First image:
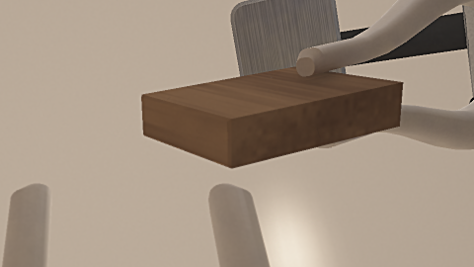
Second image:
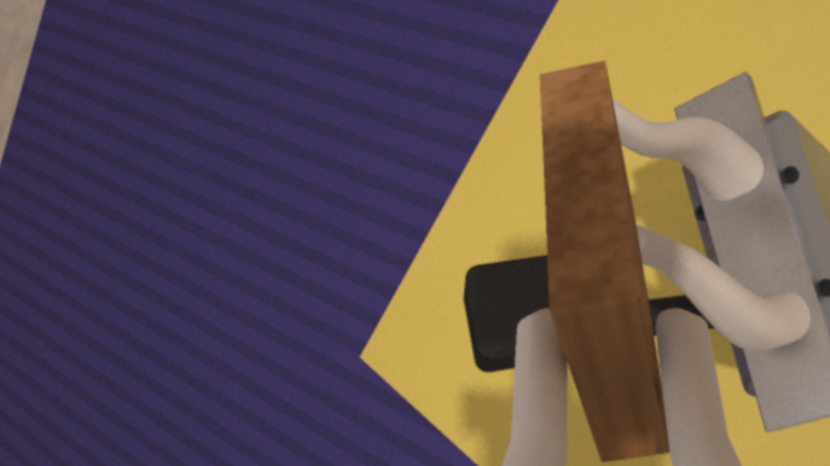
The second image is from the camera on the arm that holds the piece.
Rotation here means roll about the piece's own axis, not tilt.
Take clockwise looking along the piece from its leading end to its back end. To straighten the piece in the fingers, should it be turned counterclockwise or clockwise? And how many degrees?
counterclockwise, 12°
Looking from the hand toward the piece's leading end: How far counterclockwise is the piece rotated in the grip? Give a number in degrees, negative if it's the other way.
+12
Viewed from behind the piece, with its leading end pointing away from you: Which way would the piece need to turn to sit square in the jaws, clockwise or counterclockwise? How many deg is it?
clockwise, 12°
